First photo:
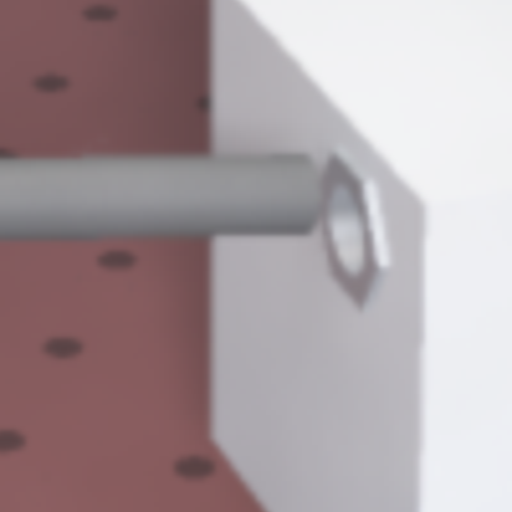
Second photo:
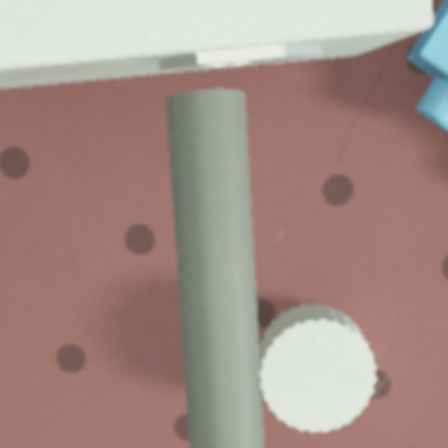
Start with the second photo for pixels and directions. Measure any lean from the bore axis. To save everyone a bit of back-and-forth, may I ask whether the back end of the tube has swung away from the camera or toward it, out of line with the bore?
Toward
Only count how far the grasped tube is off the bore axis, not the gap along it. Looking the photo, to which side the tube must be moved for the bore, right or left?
Right
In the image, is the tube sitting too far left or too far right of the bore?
Left
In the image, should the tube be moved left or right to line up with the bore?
Right
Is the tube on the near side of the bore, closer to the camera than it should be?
Yes
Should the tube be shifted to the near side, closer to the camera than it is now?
No
